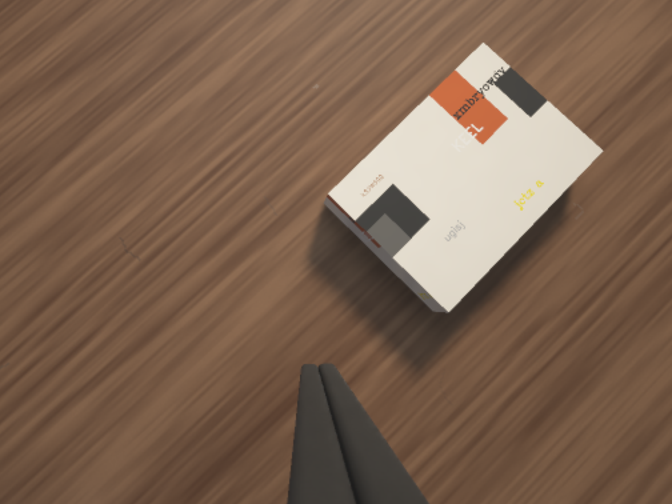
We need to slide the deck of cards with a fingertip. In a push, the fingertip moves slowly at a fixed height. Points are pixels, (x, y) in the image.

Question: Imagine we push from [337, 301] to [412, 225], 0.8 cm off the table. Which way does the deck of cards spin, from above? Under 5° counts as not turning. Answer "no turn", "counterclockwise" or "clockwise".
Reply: no turn
